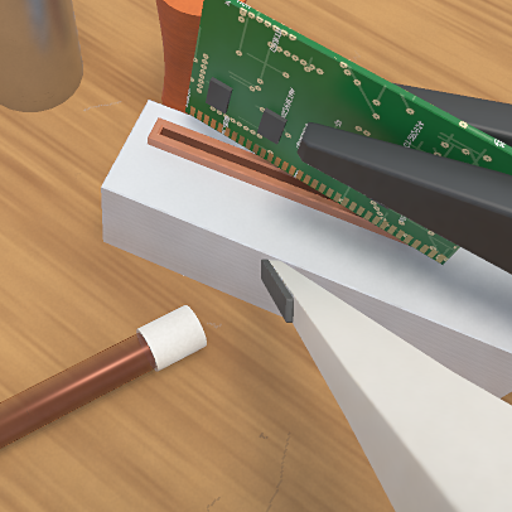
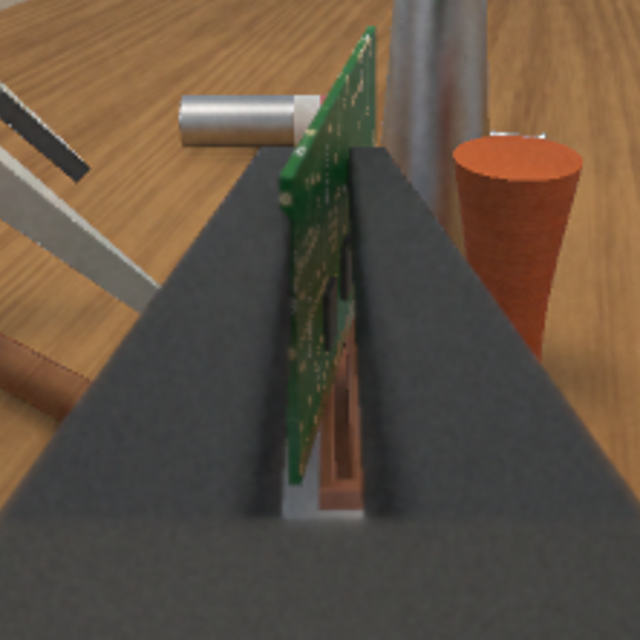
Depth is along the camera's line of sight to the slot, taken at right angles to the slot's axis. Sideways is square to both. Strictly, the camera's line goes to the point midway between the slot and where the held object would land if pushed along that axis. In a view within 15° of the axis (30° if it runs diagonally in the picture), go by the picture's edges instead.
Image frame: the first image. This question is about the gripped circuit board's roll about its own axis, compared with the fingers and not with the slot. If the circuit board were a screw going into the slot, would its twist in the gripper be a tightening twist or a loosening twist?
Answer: It would be a tightening twist of 11 degrees.
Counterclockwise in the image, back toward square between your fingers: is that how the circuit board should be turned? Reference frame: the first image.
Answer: Yes
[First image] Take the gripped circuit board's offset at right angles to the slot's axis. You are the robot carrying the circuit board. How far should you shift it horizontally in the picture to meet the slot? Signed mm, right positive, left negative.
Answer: -3 mm
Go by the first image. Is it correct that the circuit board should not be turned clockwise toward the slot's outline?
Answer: Yes
